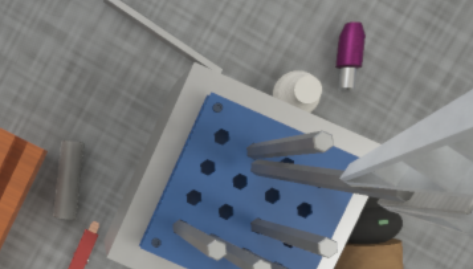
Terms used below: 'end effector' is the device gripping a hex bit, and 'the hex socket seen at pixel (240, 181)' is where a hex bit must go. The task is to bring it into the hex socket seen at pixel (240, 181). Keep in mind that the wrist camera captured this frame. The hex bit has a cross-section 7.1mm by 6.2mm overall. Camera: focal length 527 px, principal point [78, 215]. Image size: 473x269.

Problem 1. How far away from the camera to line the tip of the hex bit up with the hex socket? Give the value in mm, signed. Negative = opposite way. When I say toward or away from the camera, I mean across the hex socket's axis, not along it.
-3.9
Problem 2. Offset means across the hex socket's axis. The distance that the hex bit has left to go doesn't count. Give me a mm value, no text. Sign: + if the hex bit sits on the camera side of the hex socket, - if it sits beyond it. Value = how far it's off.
-3.9
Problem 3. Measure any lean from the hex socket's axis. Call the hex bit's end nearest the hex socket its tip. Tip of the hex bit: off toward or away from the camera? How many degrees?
Toward, 14°
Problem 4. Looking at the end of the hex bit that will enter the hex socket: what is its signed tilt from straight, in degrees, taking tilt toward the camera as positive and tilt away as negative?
14°
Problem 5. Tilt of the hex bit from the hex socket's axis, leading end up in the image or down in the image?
up
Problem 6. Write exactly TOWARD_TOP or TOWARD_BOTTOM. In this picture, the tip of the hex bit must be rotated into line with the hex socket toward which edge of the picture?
TOWARD_BOTTOM
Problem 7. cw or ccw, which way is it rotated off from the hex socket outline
cw
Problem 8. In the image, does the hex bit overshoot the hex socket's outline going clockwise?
Yes.
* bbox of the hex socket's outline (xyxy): [232, 173, 247, 189]
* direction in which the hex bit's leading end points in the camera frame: [-0.21, -0.17, 0.96]
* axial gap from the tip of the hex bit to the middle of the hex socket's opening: 11.3 mm
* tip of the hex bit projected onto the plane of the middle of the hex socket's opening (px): [249, 167]
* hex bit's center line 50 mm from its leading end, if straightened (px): [301, 165]
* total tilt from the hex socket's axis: 15°
